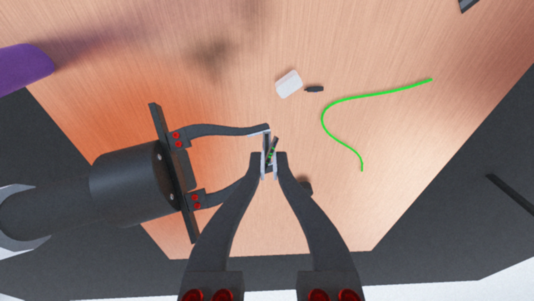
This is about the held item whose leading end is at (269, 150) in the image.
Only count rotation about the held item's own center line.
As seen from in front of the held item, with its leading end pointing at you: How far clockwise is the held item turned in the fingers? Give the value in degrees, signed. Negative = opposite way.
-22.8

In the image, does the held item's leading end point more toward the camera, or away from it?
Away

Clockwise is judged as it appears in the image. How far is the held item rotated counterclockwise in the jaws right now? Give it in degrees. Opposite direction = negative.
-22.8

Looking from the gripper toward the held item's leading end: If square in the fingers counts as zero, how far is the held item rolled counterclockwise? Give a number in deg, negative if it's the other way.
-22.8

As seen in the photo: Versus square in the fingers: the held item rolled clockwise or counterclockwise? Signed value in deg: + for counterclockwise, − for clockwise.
-22.8
